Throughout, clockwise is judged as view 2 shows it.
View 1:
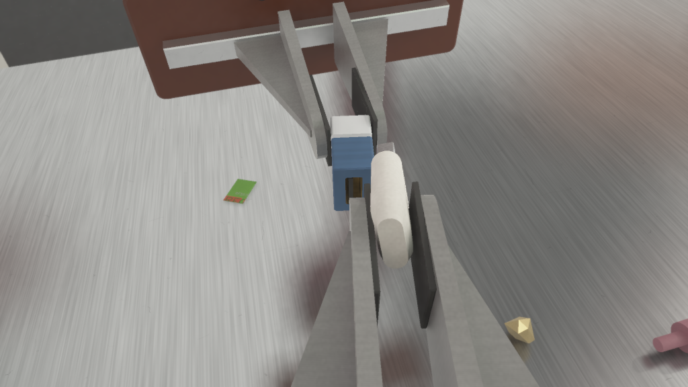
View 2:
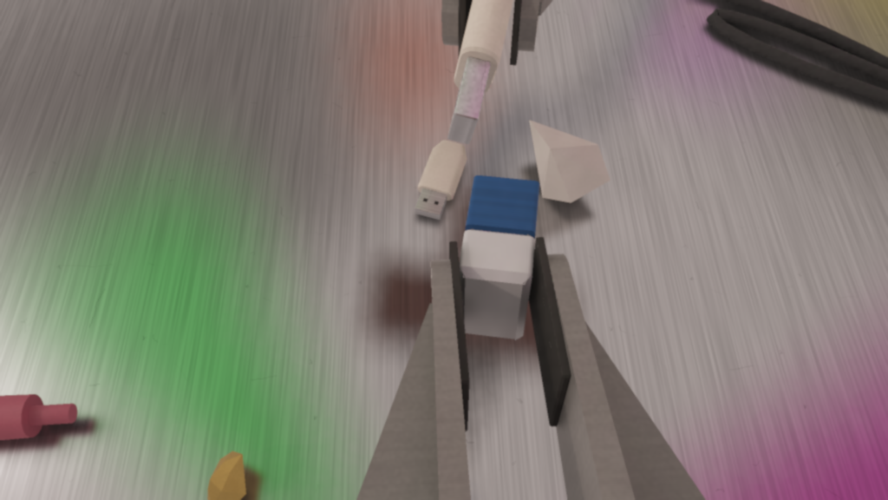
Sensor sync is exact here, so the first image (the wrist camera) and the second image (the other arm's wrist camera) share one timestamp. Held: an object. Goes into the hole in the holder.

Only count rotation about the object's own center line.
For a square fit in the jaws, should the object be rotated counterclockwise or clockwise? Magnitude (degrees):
Counterclockwise, 10.0°
